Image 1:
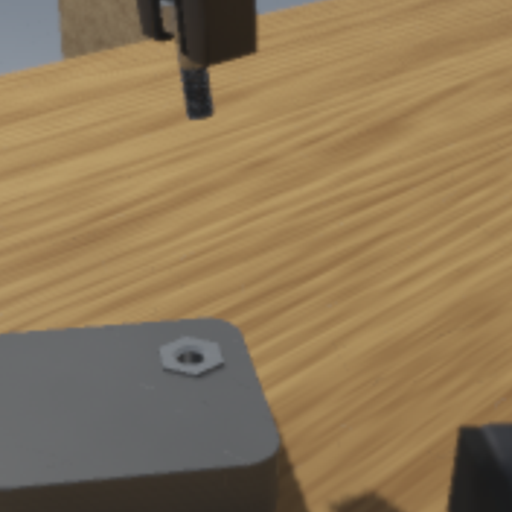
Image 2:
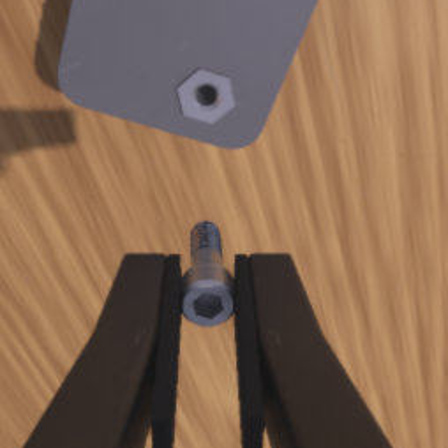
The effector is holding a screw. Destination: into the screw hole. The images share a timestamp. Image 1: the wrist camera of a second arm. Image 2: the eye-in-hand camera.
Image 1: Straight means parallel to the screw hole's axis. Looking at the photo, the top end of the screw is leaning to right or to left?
left

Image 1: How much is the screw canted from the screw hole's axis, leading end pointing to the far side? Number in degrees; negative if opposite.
3

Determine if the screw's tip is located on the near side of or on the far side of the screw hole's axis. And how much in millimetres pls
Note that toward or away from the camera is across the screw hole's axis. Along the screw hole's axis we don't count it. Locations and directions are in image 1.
Far side, 1 mm

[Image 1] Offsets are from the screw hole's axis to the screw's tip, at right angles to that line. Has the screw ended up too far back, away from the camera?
Yes
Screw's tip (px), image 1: (200, 115)
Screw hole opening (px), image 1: (190, 354)
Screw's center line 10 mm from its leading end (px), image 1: (193, 68)
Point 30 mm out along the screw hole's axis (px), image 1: (190, 241)
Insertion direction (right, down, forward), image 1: [0.00, 0.85, 0.52]
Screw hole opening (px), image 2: (206, 97)
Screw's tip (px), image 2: (205, 233)
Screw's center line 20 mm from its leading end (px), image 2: (207, 290)
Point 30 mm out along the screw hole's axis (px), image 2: (205, 151)
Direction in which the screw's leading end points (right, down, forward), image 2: [-0.02, -0.41, 0.91]
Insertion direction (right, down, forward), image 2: [0.00, -0.55, 0.84]
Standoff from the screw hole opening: 59 mm
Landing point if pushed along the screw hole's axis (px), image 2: (206, 104)
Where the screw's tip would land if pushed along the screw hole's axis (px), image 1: (199, 352)
